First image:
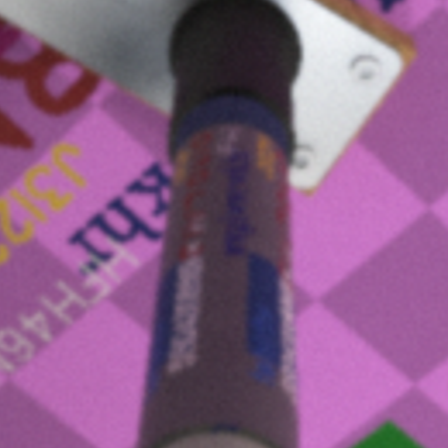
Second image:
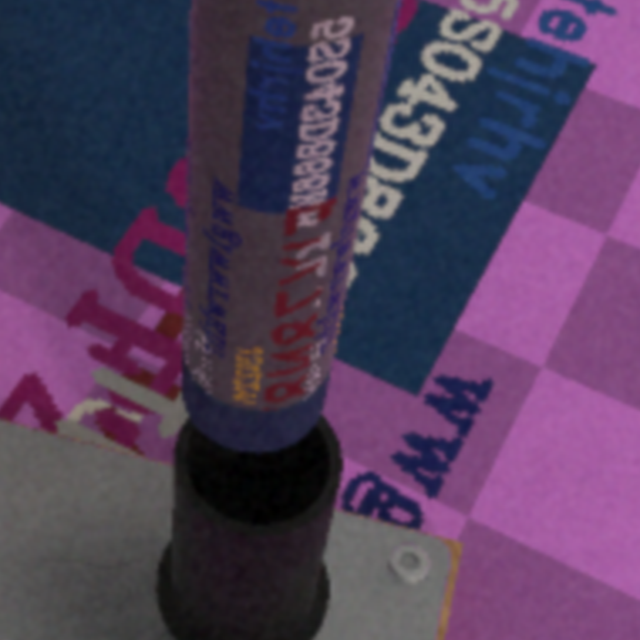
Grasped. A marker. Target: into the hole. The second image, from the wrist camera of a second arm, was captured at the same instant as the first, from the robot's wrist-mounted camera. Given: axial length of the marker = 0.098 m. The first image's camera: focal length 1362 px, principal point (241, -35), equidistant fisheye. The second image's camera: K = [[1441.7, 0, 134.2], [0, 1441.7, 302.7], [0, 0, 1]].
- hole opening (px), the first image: (231, 145)
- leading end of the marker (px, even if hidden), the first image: (231, 144)
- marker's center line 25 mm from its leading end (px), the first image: (227, 233)
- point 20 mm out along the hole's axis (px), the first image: (228, 211)
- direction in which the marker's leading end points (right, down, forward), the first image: [0.01, -0.31, 0.95]
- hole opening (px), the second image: (258, 458)
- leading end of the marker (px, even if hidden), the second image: (252, 393)
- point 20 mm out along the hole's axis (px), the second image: (269, 364)
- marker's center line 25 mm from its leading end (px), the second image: (267, 257)
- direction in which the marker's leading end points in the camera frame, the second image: [0.01, 0.56, 0.83]
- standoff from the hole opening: 7.8 mm
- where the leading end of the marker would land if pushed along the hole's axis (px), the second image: (249, 428)
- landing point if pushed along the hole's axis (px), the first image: (232, 121)
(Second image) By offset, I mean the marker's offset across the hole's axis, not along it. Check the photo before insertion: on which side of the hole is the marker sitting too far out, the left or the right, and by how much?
The left, 1.4 mm
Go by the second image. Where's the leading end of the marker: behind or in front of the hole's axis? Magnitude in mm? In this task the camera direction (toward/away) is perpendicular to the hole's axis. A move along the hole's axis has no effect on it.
3.7 mm behind
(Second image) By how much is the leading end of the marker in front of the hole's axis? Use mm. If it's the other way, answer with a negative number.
-3.7
